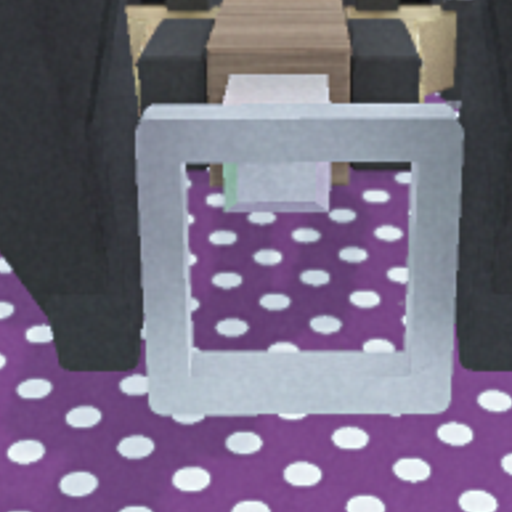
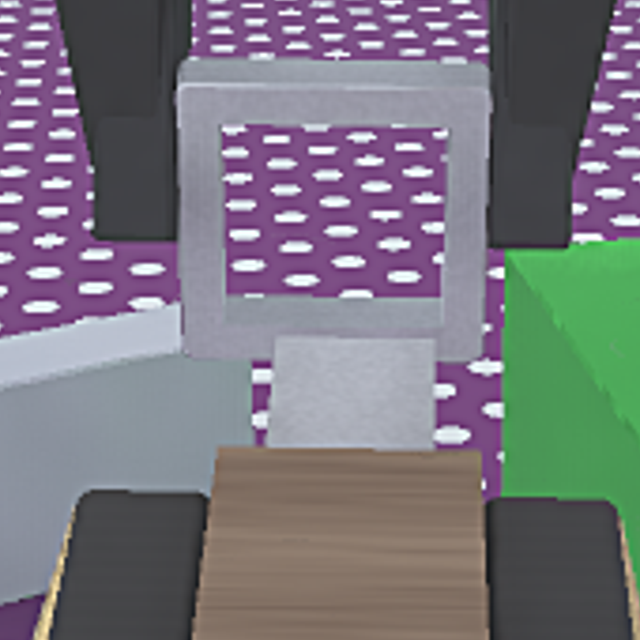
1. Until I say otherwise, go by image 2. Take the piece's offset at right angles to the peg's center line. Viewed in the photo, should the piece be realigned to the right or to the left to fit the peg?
Right

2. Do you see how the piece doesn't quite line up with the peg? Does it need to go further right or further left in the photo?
It needs to go further right.
